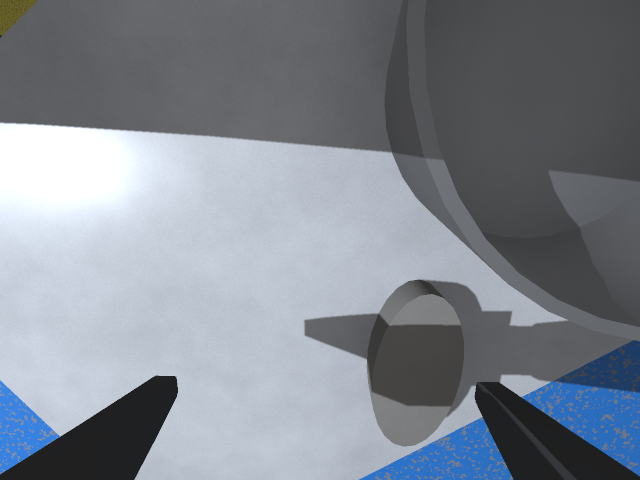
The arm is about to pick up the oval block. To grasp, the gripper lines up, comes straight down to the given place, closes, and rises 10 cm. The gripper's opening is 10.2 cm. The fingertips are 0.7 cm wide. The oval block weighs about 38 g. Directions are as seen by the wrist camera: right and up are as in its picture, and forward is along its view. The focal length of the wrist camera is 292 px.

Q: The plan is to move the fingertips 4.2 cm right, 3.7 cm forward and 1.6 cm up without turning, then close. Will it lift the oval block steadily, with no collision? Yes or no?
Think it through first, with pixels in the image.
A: Open fingertips: (303, 311) and (523, 315)
Their height above the table: 0.7 cm
Way in: clear.
The fingers overlap it by 1.0 cm from their tips.
Width at the pads: 3.4 cm
Once gripped, the pads press on it about 15° from head-on.
Weight: about 38 g
Center of mass: (411, 363), 2.6 cm horizontally from the middle of where it's gripped
The pads can hold that.
Answer: Yes

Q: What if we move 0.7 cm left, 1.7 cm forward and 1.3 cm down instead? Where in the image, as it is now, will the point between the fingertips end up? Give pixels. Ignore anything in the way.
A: (305, 398)

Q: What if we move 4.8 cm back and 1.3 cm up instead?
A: (329, 448)
